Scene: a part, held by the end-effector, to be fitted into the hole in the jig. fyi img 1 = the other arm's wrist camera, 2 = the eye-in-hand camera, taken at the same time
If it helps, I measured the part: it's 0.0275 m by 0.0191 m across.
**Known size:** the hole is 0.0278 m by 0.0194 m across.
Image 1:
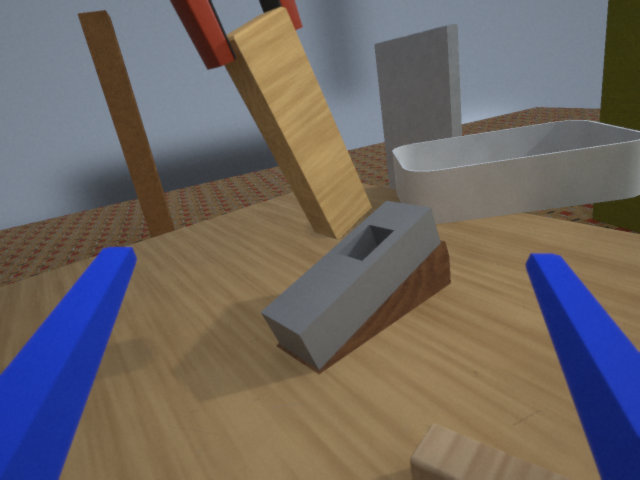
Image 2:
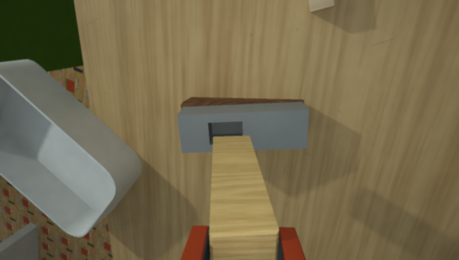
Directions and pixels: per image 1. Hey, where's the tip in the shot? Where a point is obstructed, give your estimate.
[343, 221]
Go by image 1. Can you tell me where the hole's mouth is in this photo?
[365, 241]
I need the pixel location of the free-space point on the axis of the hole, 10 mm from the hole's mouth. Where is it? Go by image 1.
[360, 227]
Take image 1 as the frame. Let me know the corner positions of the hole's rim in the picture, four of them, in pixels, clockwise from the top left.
[337, 253], [369, 224], [394, 230], [362, 261]
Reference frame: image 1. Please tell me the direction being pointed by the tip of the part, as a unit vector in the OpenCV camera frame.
[0.40, 0.74, 0.53]
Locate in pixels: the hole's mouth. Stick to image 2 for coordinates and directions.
[225, 133]
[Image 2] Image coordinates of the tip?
[231, 147]
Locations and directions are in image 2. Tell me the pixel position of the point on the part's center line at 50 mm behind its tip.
[235, 180]
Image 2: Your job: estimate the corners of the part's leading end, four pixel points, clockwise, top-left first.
[214, 137], [247, 136], [247, 156], [215, 157]
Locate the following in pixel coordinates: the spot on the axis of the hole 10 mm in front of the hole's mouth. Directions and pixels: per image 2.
[225, 137]
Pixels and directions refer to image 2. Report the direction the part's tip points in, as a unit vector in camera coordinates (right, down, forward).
[-0.05, -0.34, 0.94]
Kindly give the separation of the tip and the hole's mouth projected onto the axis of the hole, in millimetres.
16 mm
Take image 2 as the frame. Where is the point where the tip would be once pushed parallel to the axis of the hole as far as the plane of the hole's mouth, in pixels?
[231, 139]
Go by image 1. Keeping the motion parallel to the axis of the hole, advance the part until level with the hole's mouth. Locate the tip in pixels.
[353, 245]
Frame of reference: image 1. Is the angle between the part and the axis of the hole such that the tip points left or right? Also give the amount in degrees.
right, 3°
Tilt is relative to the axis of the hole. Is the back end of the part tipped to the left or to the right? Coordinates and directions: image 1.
left
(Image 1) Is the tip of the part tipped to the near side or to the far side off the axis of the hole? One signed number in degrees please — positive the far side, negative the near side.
3
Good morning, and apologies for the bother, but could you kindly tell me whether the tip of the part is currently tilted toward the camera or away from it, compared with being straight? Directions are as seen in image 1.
Away
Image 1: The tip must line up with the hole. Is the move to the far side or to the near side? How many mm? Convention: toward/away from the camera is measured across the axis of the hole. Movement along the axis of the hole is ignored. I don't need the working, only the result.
near side, 2 mm
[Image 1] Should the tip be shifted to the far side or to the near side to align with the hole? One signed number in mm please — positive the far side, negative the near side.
-2
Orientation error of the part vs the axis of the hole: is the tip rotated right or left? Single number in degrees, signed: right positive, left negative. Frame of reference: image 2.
-4
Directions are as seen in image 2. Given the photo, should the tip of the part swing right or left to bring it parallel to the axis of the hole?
right
